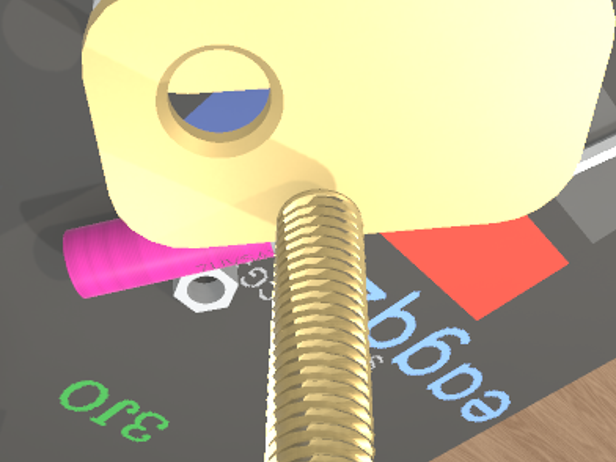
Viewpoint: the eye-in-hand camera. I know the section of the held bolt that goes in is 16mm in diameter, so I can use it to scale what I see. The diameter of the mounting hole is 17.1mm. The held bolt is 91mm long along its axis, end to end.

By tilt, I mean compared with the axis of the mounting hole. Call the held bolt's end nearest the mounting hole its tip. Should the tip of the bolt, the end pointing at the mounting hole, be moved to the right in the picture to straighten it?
No
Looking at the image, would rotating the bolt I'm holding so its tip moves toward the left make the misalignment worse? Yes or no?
No
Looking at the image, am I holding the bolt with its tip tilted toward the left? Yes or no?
No
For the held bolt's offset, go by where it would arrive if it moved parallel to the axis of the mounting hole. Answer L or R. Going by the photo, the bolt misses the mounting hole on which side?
R
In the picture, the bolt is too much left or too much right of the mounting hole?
Too much right
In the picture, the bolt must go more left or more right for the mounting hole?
More left
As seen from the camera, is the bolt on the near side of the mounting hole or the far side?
far
